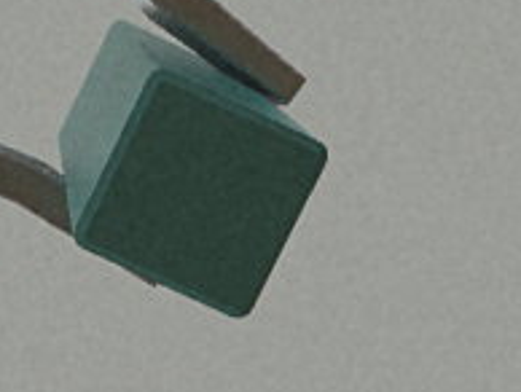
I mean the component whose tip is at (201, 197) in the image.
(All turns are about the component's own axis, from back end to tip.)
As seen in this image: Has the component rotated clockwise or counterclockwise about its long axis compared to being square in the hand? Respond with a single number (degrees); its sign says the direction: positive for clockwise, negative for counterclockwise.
-11
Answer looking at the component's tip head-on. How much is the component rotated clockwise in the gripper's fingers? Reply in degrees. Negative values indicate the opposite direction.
-11
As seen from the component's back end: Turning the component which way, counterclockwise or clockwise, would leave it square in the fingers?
counterclockwise
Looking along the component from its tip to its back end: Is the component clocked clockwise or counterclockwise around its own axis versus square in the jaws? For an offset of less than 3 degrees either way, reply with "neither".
counterclockwise
